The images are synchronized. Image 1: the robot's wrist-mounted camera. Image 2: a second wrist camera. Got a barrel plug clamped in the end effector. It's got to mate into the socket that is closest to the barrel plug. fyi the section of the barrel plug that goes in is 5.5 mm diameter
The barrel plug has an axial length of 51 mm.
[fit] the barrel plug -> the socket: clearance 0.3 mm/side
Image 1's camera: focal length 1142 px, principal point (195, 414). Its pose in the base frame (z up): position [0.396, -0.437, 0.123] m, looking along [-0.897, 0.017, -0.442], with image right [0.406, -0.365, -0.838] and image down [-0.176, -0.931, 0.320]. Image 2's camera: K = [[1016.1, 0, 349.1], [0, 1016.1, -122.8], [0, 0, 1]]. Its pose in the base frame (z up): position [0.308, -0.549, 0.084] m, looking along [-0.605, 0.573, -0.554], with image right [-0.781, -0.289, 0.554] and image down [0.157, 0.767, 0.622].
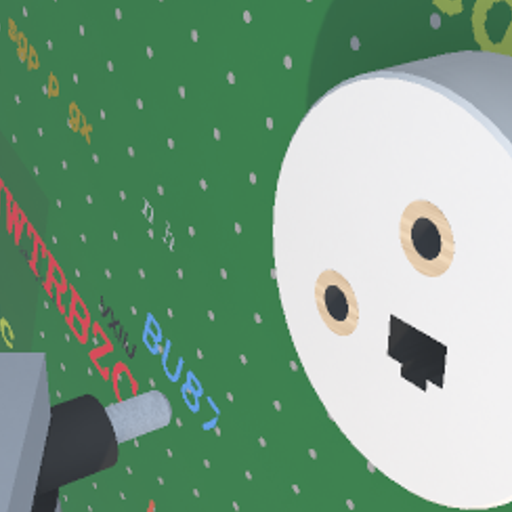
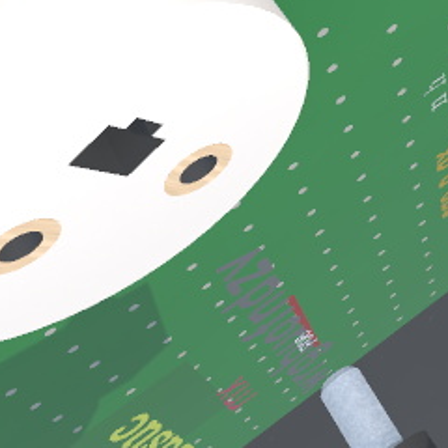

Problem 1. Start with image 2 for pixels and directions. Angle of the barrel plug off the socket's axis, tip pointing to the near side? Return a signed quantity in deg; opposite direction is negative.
0
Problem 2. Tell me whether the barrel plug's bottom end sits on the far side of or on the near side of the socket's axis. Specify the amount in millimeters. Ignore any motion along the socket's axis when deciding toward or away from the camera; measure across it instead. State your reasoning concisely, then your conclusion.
Image 2: tip at (335, 376), socket at (198, 169)
Image 1: tip at (164, 405), socket at (336, 303)
Let g be the gap along the axis, d the offset away from image 2's camera, and s the offset to the right in image 2
s ≈ 1.3 mm
In image 2 it looks 29.8 mm out along the axis: 0.9 g + 0.44 d = 29.8
In image 1 it looks 5.8 mm across the axis (down is positive): -0.84 d + 0.54 s = 5.8
Solving: g = 36.1 mm, d = -6.1 mm
Answer: 6.1 mm to the near side
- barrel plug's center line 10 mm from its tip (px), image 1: (105, 428)
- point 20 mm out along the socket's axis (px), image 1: (234, 339)
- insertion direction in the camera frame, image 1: [0.84, -0.32, 0.44]
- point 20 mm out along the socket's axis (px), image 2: (268, 285)
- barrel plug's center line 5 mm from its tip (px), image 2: (358, 414)
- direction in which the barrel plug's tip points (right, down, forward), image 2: [-0.55, -0.62, 0.55]
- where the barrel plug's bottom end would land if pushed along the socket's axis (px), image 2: (196, 148)
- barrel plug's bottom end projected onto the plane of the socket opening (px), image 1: (355, 334)
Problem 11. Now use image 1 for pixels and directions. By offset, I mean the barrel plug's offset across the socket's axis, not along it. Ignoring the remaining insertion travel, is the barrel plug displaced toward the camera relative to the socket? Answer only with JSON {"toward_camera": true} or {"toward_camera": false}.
{"toward_camera": true}
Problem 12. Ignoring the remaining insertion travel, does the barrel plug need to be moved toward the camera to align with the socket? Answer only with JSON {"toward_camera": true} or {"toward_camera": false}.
{"toward_camera": false}
